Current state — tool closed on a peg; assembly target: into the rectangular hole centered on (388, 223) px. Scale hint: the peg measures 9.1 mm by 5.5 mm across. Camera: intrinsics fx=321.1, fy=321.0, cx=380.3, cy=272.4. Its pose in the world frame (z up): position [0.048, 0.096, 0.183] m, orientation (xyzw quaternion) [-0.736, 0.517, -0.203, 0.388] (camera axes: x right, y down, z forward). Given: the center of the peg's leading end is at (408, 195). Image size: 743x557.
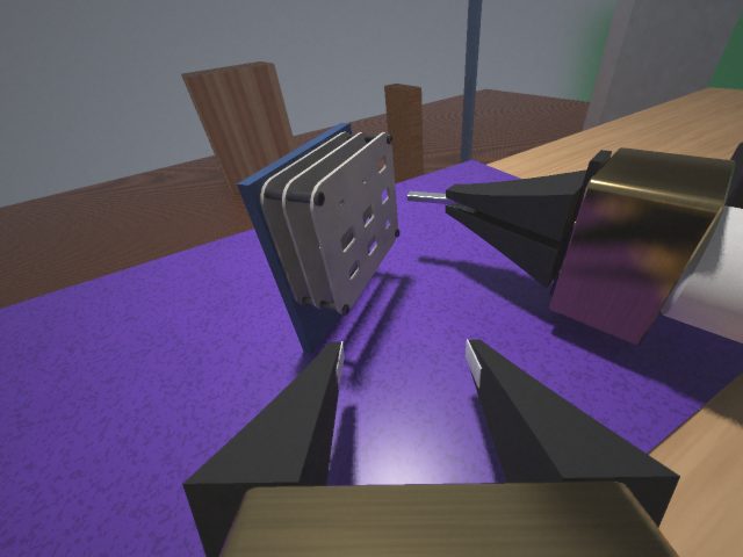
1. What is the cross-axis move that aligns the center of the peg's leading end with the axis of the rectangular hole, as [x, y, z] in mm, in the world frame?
[-43.4, 0.0, -2.1]
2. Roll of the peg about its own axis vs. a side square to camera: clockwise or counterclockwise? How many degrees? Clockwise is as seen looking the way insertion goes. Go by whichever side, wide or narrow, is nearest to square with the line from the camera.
Hard to tell from this view: probably between 15 deg clockwise and 33 deg counterclockwise. A closer look or another angle would help.
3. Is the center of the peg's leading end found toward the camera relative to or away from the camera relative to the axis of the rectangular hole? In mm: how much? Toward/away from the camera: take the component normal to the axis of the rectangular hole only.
Hard to tell from this view: somewhere between 32.0 mm away and 43.0 mm away. I'd look again from closer, or from another side.
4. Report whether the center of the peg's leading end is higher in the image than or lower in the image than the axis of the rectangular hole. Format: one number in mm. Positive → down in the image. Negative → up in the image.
-22.9
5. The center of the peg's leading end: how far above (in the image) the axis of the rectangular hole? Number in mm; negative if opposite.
22.9
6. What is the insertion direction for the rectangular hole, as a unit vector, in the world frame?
[0.00, 1.00, 0.00]
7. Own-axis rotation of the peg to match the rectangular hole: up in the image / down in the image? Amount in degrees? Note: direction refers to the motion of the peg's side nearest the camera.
Unclear from this view: probably between 10 deg up and 39 deg down. A closer look or another angle would help.
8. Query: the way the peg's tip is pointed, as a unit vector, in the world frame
[0.00, 1.00, 0.00]
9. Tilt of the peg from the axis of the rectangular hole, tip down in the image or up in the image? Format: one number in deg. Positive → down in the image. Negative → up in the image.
0
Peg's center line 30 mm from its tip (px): (444, 198)
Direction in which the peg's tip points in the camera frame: [-0.92, -0.17, 0.36]
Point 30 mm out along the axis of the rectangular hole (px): (427, 228)
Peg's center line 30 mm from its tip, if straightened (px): (444, 198)
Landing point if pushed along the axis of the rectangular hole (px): (407, 195)
